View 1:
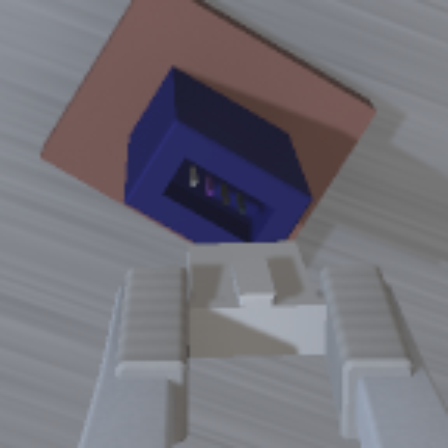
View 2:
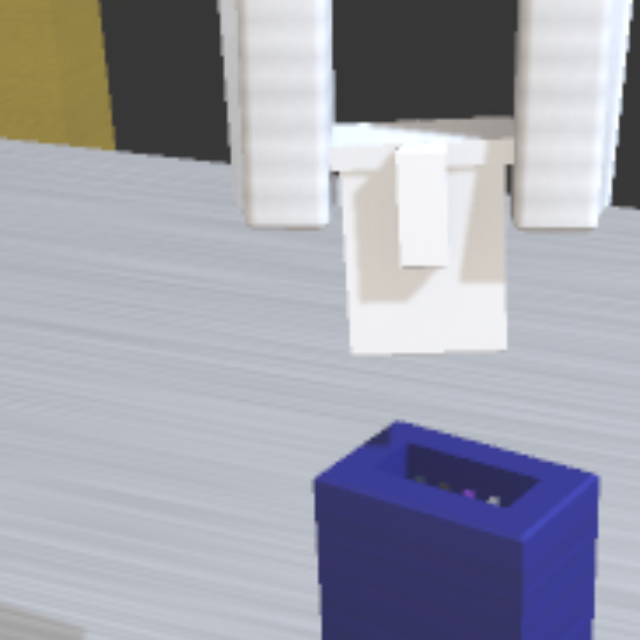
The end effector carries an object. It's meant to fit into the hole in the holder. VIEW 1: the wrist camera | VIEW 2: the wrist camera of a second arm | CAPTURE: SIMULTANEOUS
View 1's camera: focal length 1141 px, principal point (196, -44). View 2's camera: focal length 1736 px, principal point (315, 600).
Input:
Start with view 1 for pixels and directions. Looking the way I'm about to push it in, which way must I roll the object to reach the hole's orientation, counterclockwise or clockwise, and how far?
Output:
Clockwise, 32°.

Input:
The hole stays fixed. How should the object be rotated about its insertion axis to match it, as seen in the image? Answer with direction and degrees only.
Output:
clockwise 32 degrees

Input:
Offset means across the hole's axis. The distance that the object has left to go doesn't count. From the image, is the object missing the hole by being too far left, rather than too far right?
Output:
No

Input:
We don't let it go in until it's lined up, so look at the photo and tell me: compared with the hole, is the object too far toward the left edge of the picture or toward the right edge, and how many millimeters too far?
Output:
Toward the right edge, 1.6 mm

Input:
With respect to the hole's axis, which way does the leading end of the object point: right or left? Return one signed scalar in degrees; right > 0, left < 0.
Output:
-1

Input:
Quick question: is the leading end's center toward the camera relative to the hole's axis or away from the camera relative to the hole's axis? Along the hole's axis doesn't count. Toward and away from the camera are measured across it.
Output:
Away

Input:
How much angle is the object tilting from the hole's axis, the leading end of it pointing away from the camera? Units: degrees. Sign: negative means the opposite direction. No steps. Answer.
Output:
0
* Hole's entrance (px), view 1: (218, 202)
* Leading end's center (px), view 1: (241, 261)
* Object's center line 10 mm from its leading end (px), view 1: (249, 297)
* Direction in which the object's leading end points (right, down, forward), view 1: [-0.05, -0.14, 0.99]
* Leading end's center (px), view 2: (429, 343)
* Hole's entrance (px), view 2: (455, 473)
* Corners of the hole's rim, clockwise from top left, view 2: (370, 468), (407, 442), (541, 479), (507, 508)
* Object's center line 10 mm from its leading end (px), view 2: (425, 231)
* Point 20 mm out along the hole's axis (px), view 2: (453, 254)
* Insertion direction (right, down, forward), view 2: [0.05, 0.84, 0.54]
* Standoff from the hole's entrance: 10.7 mm
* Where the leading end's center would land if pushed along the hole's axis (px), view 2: (430, 454)
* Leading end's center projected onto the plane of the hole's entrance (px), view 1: (235, 228)
